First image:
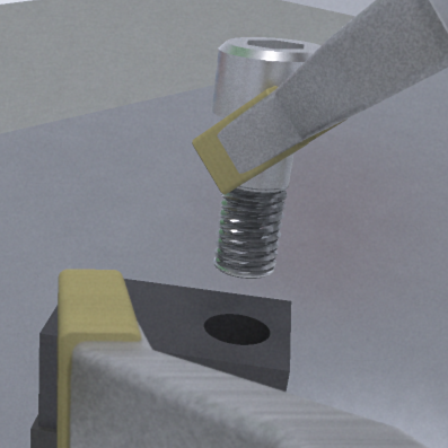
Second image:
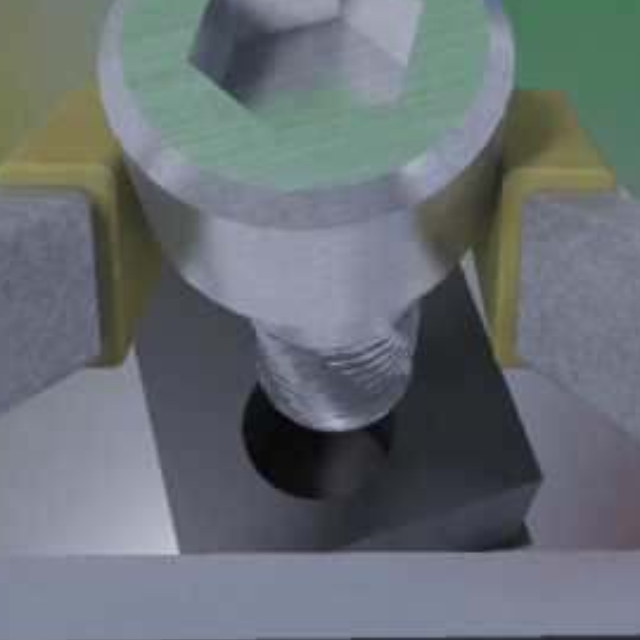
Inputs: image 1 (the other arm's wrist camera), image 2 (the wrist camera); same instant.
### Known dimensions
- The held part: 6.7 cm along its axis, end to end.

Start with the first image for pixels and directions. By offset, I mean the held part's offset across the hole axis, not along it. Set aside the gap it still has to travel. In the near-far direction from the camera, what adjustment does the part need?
Move it nearer the camera.
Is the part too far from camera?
Yes
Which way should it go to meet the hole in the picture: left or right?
Right
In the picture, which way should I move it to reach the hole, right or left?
right
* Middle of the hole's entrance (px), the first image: [236, 328]
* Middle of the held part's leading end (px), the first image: [243, 266]
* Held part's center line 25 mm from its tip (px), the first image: [254, 190]
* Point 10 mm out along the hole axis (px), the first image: [240, 301]
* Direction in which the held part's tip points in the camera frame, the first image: [-0.04, 0.88, 0.47]
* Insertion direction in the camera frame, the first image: [-0.04, 0.88, 0.47]
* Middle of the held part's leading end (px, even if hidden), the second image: [337, 357]
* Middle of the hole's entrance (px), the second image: [319, 422]
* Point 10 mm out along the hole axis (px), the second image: [315, 399]
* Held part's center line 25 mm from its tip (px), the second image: [329, 273]
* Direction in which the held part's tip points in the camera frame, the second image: [-0.04, 0.51, 0.86]
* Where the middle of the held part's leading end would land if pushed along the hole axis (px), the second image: [341, 409]
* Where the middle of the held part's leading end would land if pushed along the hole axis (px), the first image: [235, 323]
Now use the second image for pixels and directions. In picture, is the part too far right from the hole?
Yes
